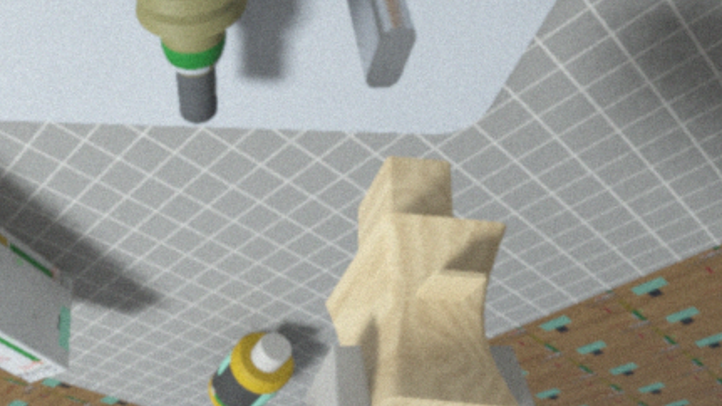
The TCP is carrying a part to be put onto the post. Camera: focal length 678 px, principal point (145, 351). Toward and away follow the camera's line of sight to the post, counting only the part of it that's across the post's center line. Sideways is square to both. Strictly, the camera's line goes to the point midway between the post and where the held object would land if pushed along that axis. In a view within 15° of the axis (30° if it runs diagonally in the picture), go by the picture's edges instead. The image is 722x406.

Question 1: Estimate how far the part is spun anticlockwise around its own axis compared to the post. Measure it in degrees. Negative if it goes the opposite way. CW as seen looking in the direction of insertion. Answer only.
0
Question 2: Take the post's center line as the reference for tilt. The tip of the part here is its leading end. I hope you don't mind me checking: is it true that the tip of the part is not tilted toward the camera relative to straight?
No
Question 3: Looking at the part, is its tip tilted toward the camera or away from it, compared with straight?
toward
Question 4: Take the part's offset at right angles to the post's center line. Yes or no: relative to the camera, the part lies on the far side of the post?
Yes
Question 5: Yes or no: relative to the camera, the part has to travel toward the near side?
Yes
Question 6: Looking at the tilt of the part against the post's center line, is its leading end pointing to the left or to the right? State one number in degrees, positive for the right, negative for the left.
10
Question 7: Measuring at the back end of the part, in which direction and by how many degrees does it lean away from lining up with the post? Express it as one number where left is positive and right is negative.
+10°
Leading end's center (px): (401, 185)
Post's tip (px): (390, 59)
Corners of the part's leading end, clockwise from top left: (387, 154), (451, 160), (413, 213), (357, 208)
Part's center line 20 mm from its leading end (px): (404, 283)
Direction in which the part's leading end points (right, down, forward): [0.10, -0.94, 0.33]
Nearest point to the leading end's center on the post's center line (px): (415, 154)
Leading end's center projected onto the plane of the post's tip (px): (378, 92)
